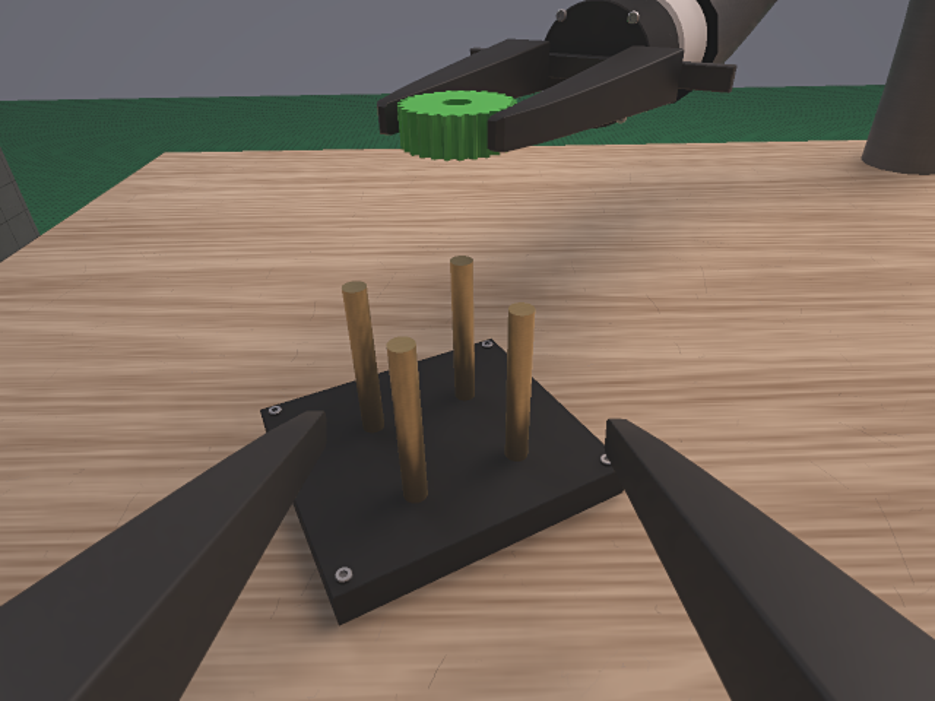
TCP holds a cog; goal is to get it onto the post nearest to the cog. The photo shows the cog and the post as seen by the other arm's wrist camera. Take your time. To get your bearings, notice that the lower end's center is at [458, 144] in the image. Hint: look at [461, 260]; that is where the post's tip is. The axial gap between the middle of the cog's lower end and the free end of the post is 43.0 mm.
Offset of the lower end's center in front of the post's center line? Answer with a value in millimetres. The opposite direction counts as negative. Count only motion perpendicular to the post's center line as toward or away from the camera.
0

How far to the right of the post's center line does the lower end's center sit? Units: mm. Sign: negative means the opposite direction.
0

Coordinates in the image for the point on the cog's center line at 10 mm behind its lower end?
[457, 113]

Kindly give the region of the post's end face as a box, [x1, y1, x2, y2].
[449, 255, 473, 265]

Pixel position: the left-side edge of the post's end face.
[449, 260]

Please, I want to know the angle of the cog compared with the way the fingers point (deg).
90

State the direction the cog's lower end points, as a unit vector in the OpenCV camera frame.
[0.02, 0.83, 0.56]

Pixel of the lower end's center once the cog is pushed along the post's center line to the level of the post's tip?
[461, 260]
